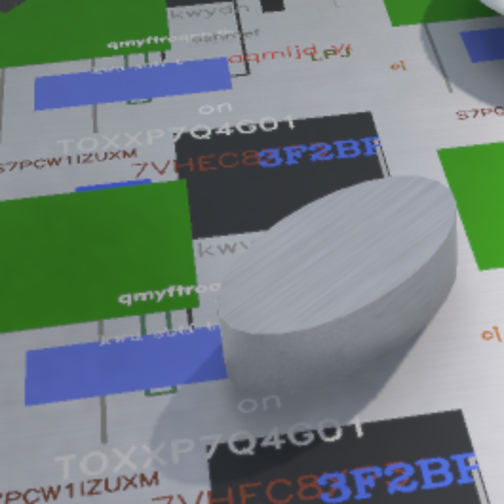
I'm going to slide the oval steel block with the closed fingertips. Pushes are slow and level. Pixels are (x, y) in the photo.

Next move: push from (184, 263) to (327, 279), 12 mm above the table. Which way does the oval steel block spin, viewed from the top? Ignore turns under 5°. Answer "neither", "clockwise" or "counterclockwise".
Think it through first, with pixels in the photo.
In the photo, it goes mostly right.
The center of mass is at (343, 280).
The push's line passes through the center of mass.
Pushing right, through the center of mass, slides it with almost no turn.
Answer: neither
